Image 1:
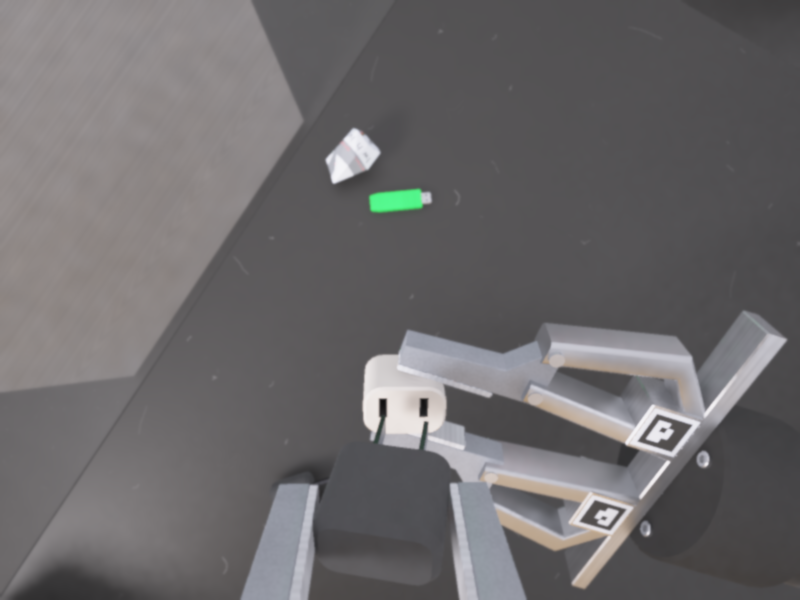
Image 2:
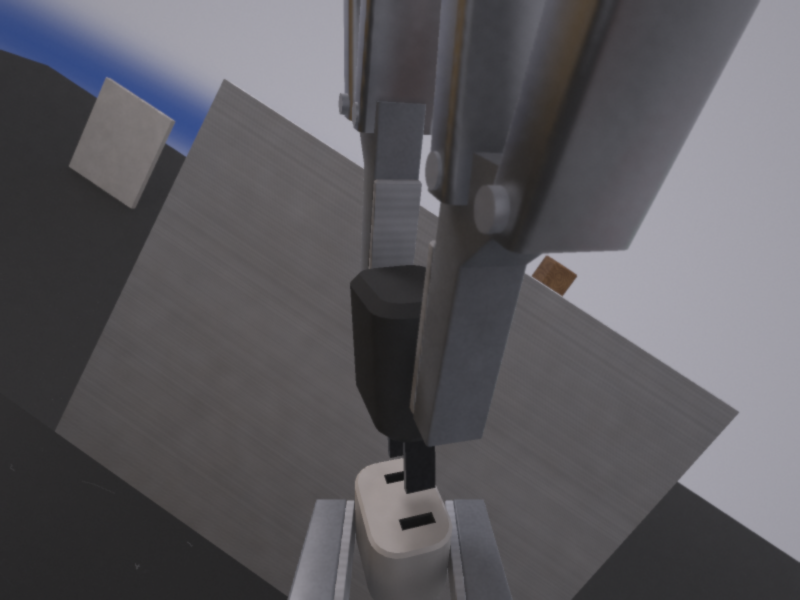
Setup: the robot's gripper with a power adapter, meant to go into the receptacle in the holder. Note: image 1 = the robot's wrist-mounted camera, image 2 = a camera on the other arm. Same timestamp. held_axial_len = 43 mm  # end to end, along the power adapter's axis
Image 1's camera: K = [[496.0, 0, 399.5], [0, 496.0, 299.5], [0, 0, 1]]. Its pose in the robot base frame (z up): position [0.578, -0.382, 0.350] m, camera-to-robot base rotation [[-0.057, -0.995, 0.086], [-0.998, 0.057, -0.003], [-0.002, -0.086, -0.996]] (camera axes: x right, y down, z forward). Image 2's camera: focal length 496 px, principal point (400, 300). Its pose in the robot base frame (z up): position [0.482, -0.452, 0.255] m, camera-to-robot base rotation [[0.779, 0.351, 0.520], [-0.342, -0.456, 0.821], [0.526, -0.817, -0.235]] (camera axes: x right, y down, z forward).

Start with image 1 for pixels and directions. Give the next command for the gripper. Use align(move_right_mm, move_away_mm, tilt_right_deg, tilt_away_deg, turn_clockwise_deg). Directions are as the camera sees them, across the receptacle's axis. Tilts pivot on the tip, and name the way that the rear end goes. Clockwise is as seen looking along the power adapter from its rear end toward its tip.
align(-0.1, 0.1, 11, 1, 0)

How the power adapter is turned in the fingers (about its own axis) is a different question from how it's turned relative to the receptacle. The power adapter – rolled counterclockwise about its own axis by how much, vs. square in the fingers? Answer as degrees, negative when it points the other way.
0
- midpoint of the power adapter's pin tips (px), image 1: (404, 425)
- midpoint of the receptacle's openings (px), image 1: (403, 407)
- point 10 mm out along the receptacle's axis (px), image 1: (404, 429)
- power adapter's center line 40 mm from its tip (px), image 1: (377, 544)
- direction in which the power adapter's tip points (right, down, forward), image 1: [0.17, -0.45, 0.88]
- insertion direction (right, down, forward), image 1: [-0.03, -0.46, 0.89]
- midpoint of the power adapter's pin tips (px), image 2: (410, 471)
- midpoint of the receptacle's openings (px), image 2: (408, 497)
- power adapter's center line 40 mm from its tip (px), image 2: (406, 297)
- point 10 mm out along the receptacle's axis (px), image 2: (410, 465)
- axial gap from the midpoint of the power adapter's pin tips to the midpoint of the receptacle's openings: 8.4 mm
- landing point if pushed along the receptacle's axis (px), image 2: (409, 498)
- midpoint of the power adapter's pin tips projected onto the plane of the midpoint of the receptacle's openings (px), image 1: (403, 407)
